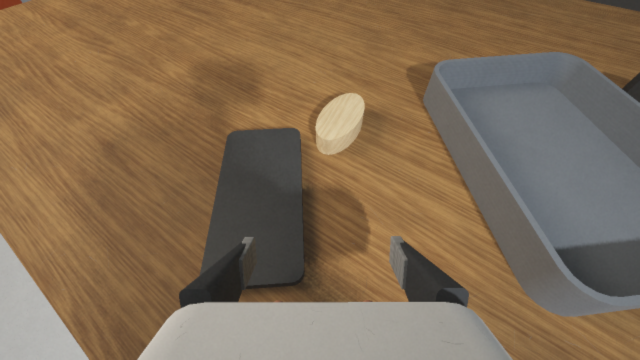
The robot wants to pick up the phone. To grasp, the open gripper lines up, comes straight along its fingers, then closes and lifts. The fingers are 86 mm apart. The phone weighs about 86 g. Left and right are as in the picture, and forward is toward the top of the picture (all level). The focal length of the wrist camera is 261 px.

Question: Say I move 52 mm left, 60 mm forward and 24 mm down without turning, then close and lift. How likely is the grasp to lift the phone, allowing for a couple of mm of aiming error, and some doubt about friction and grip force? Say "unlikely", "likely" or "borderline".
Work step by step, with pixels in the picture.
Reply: Open fingertips: [211, 192] and [312, 191]
Their height above the table: 12 mm
Way in: clear.
The fingers overlap it by 5 mm from their tips.
Width at the pads: 74 mm
Once gripped, the pads press on it about 5° from head-on.
Weight: about 86 g
Center of mass: [259, 194]
The pads can hold that.
Answer: likely

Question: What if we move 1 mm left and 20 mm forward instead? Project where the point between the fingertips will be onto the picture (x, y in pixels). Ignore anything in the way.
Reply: [320, 221]

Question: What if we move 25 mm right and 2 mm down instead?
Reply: [360, 250]

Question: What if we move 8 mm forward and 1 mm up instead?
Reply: [322, 237]

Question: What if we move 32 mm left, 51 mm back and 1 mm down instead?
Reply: [262, 343]
